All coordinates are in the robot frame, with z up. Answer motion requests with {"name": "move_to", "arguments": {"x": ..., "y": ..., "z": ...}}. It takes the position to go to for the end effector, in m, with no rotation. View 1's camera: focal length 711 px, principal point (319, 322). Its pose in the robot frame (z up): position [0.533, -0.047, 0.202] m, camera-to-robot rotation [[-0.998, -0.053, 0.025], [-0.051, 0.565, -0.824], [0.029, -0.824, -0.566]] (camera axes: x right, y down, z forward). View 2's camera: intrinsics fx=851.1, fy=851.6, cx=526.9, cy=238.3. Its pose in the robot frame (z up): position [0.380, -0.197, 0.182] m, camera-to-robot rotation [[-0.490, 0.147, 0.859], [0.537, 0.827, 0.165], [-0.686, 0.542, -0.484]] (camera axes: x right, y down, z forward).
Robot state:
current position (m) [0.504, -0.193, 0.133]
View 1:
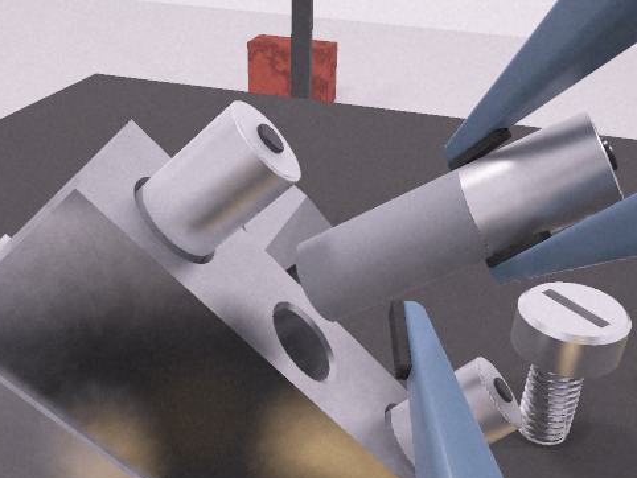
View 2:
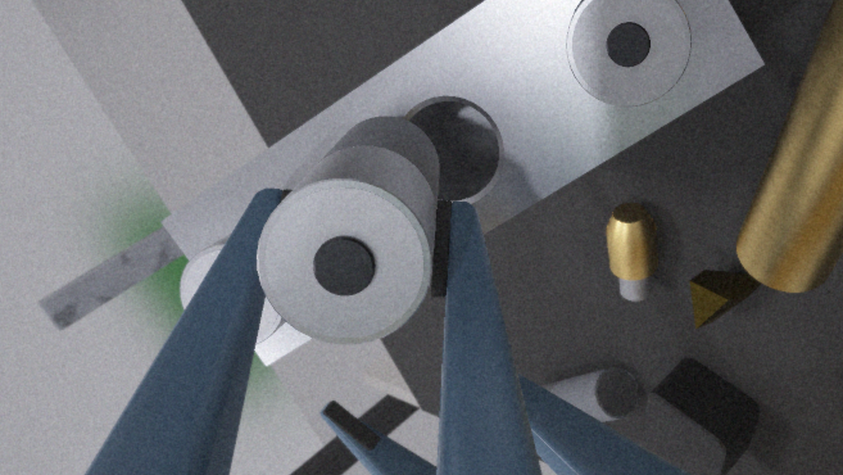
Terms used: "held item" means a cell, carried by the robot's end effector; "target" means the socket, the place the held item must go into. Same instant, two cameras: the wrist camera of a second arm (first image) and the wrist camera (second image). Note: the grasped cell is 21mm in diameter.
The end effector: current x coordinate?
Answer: 0.504 m
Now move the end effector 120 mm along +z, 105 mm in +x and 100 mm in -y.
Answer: {"name": "move_to", "arguments": {"x": 0.609, "y": -0.293, "z": 0.253}}
